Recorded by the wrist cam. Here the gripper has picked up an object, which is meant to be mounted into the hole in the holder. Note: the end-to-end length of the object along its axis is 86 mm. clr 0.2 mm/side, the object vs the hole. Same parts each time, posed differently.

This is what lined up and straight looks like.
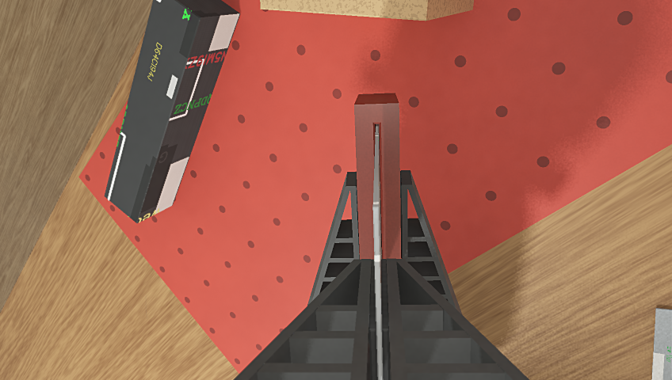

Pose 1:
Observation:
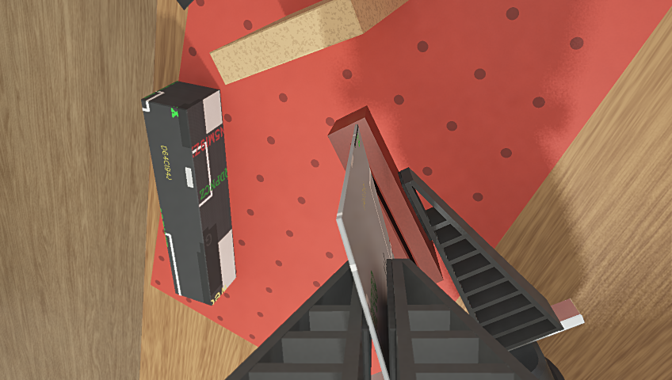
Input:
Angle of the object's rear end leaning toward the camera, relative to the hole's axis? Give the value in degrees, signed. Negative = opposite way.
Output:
-2

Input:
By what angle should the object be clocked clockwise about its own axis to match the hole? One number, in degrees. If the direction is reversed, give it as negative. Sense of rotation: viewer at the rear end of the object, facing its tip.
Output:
-11

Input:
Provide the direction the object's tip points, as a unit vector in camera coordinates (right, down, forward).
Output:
[0.05, -0.30, 0.95]

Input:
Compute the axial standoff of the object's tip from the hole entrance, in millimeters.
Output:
12.3 mm

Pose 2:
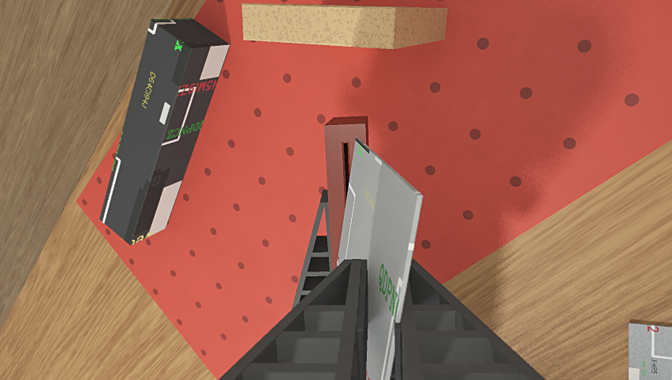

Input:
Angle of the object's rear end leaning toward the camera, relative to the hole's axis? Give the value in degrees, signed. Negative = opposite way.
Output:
2

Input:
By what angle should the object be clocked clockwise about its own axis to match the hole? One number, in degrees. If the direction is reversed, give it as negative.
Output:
-11

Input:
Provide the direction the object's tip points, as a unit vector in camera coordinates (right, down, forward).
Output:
[-0.10, -0.21, 0.97]

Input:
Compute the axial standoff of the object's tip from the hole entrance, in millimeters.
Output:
12.9 mm

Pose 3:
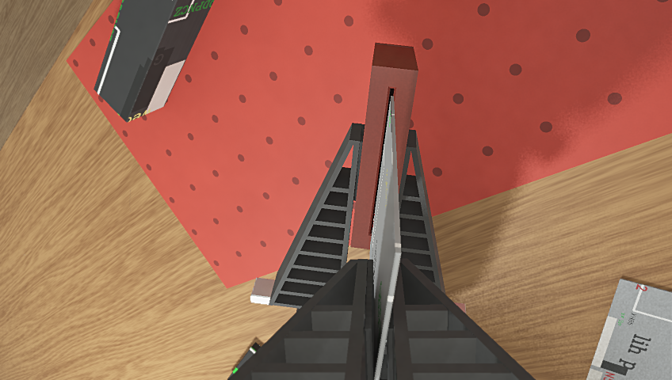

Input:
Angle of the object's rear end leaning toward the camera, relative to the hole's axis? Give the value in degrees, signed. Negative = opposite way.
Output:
0

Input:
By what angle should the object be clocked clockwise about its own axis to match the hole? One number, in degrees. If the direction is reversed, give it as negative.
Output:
0

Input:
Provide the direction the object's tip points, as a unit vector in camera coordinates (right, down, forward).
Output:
[0.07, -0.44, 0.89]

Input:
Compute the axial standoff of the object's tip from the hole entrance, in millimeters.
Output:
7.1 mm

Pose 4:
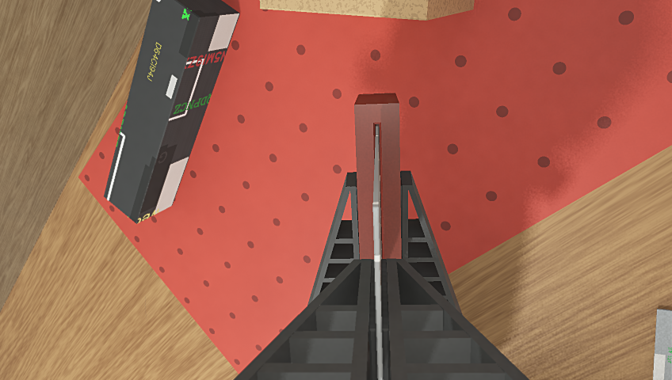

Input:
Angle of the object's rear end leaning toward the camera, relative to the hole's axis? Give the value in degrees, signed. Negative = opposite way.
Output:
0

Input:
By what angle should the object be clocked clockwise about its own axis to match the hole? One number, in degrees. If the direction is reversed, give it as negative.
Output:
0

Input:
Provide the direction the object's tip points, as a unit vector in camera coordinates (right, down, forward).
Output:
[0.06, -0.27, 0.96]

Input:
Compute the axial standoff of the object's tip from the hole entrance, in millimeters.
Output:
1.9 mm

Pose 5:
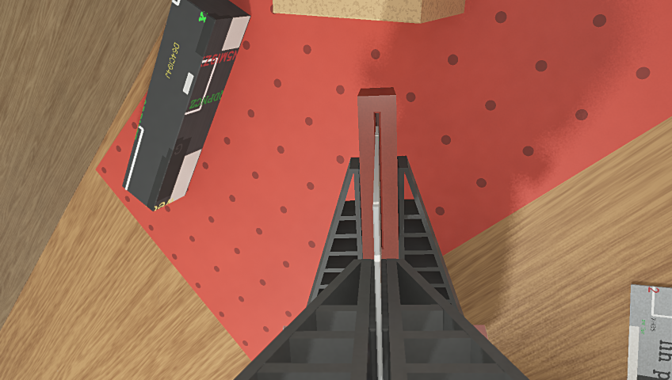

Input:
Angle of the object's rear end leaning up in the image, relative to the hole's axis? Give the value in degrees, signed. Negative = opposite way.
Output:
0

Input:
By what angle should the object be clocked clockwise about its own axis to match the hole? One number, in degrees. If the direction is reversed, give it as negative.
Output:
0

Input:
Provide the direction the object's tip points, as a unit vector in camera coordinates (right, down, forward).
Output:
[0.06, -0.27, 0.96]

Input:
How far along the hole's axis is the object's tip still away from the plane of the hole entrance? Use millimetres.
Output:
Can't tell exactly from nearly end-on: about 22 to 43 mm. A side view would help.

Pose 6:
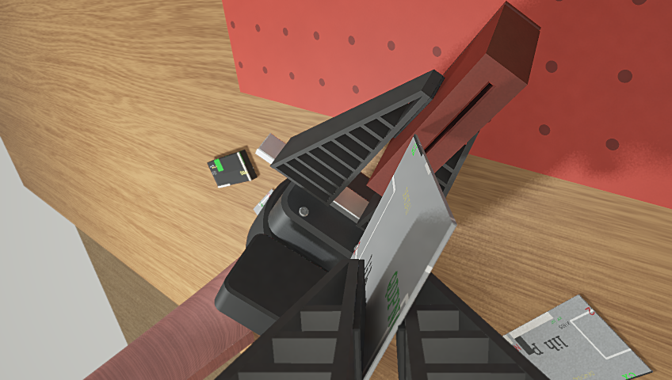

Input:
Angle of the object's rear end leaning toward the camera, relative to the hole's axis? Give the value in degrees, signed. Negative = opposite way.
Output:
30

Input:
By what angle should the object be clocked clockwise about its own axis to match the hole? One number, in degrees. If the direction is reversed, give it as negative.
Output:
10

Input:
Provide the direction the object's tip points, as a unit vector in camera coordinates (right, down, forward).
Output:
[0.06, -0.27, 0.96]

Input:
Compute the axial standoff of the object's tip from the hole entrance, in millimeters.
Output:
14.6 mm
